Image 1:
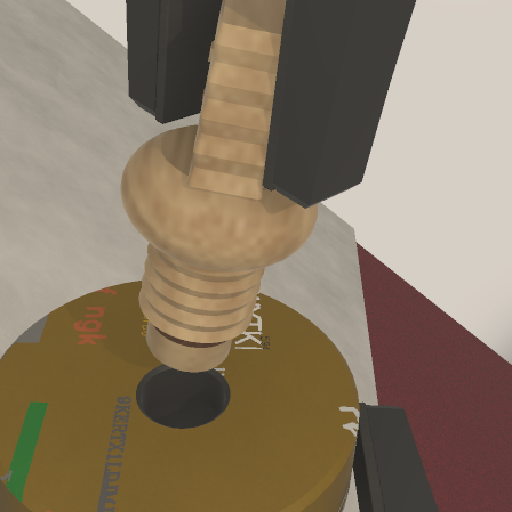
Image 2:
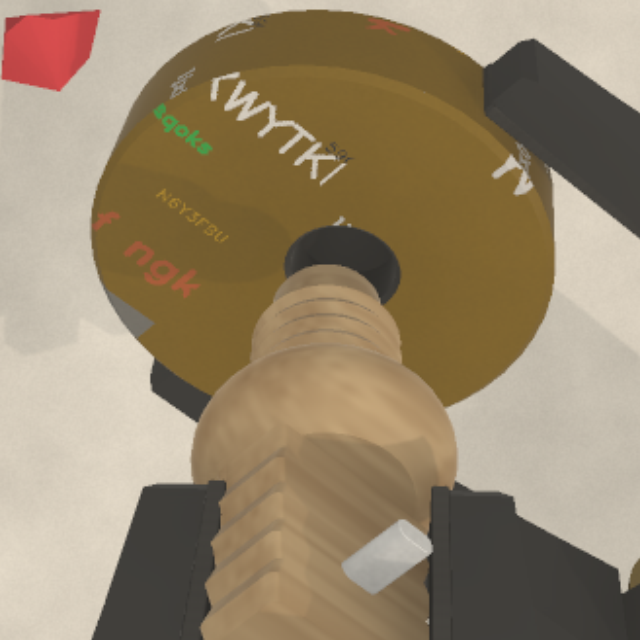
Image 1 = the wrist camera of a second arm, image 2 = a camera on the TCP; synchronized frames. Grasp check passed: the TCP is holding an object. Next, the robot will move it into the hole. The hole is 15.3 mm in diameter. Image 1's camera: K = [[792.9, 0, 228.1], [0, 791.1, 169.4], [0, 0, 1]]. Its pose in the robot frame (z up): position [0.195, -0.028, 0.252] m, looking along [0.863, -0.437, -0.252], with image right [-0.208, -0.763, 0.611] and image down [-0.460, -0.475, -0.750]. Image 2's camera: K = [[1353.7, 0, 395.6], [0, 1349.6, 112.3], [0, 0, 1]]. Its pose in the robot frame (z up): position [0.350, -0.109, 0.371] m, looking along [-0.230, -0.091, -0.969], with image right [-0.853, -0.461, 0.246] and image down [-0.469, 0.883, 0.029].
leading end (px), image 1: [187, 343]
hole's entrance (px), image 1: [183, 393]
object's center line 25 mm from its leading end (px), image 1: [213, 224]
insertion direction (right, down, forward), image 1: [-0.03, 0.89, 0.46]
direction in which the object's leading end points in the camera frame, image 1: [-0.19, 0.86, 0.47]
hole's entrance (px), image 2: [342, 271]
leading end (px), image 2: [326, 307]
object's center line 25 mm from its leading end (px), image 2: [325, 428]
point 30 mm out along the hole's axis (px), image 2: [315, 426]
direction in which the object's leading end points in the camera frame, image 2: [-0.04, -0.46, 0.89]
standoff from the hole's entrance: 9.7 mm
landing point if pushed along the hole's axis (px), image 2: [335, 261]
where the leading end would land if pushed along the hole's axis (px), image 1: [187, 385]
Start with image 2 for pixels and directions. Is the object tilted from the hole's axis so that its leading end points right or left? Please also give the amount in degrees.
5.6 degrees left
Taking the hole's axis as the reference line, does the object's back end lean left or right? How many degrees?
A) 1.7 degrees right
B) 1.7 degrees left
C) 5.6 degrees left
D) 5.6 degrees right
D
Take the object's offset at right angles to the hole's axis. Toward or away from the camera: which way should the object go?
Away from the camera
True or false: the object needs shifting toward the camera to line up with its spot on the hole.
False
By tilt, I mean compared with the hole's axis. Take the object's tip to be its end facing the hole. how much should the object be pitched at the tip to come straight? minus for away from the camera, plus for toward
+7.2°
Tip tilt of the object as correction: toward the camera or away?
As correction, the tip should be tilted 7.2° toward the camera.
